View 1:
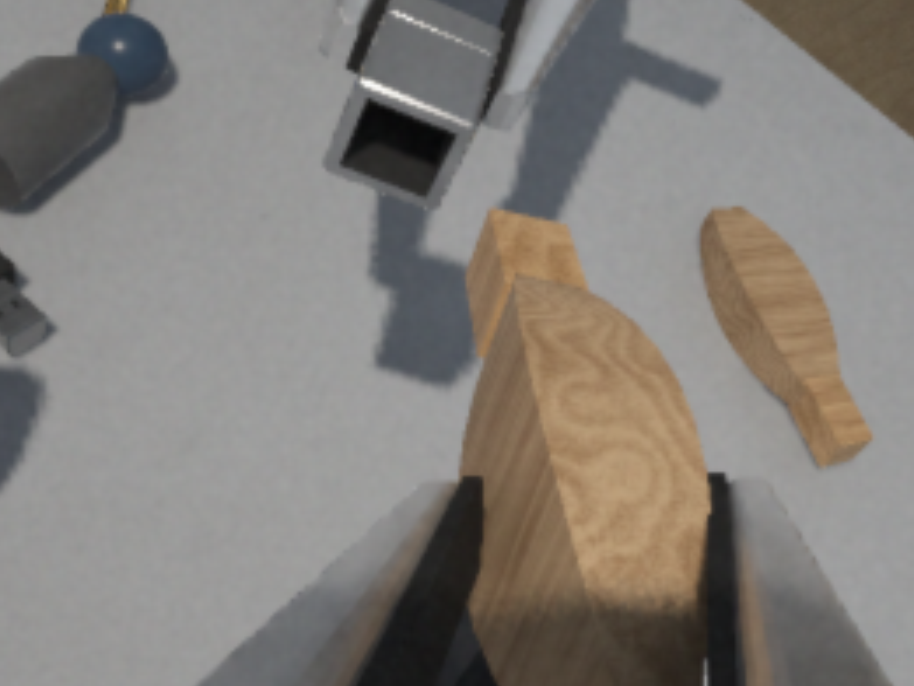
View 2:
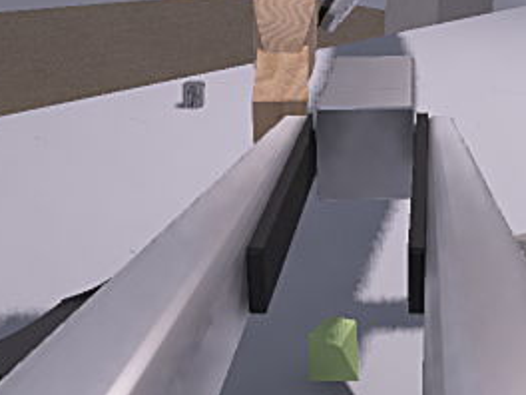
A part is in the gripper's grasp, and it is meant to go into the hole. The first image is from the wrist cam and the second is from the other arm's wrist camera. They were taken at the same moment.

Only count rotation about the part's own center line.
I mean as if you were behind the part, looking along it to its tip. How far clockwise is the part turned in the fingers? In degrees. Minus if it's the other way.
23
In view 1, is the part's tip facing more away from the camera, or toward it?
away
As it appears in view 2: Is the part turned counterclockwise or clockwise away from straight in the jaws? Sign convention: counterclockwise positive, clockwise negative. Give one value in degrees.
23
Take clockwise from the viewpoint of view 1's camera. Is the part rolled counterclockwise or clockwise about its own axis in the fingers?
clockwise
